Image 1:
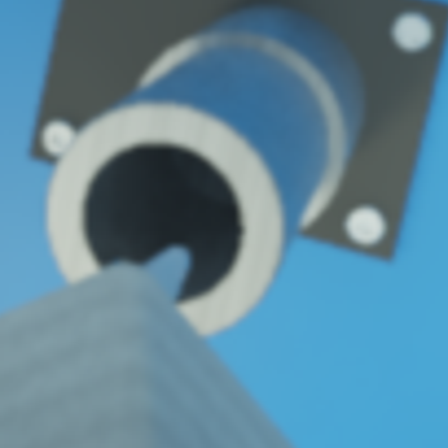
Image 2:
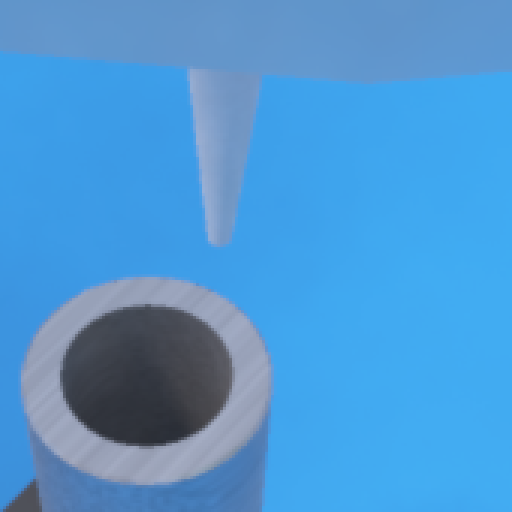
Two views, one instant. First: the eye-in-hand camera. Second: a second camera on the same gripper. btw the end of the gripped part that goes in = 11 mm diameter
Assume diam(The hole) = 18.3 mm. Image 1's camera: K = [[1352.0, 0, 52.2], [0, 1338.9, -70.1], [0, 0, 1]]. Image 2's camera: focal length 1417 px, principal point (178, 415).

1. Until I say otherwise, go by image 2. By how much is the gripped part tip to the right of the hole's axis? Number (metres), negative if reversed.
0.0073

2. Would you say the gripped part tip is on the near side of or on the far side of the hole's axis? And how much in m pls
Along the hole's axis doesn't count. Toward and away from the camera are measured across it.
Near side, 0.0005 m

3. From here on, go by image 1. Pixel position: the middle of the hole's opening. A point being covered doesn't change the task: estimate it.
(161, 222)

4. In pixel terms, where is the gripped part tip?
(177, 259)

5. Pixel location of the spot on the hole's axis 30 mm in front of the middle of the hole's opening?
(85, 310)

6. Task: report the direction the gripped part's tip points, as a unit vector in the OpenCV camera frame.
[0.30, -0.03, 0.95]

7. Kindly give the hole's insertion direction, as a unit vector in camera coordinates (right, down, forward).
[0.30, -0.05, 0.95]

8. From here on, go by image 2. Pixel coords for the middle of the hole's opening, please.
(146, 373)

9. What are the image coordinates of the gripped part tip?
(219, 237)

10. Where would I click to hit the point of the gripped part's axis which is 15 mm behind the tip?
(223, 117)

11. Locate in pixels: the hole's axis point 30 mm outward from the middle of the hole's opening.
(137, 179)

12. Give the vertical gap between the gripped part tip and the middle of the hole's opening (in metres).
0.0226 m

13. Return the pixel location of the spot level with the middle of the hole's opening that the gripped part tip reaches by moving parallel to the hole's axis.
(216, 376)

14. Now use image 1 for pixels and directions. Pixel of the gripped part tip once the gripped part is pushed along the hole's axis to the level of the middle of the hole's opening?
(222, 200)

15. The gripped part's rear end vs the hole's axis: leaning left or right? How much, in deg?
0°
